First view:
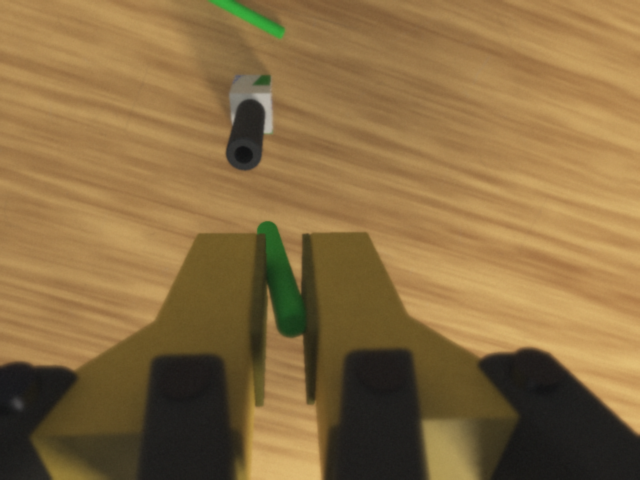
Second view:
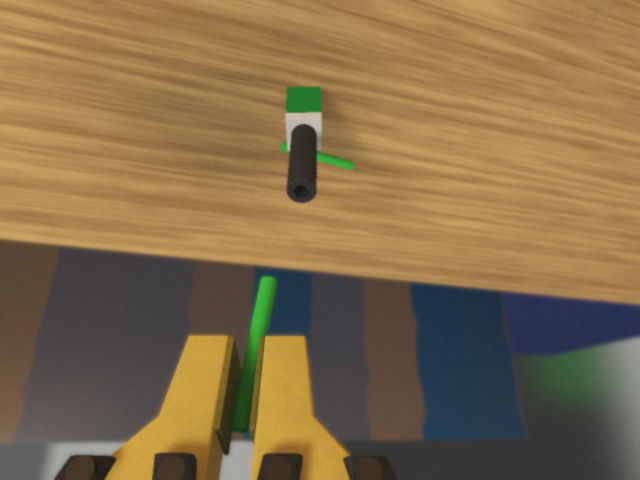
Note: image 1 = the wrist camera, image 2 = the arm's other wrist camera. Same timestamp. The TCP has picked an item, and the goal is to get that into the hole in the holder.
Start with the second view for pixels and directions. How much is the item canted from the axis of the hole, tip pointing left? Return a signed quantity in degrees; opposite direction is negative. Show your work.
Tip at (269,278)
30 mm back along its center line: (243,402)
If it were straight, that would be at (257,390)
The difference has a component of 14.3 px left
At about 4.84 px/mm, that's 14.3 / 4.84 = 3.0 mm
Its tail end leans asin(3.0 / 30) = 6° that way, so its tip points right
So: -6
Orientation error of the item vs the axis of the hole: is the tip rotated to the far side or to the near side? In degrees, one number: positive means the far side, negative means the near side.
-14
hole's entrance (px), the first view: (243,154)
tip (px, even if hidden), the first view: (267,230)
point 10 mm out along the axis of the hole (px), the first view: (240,171)
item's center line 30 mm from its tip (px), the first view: (287,302)
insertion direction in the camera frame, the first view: [-0.07, -0.56, 0.83]
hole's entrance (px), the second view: (301,191)
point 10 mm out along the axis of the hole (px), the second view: (300,212)
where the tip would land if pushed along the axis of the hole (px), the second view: (278,191)
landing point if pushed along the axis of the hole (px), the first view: (270,156)
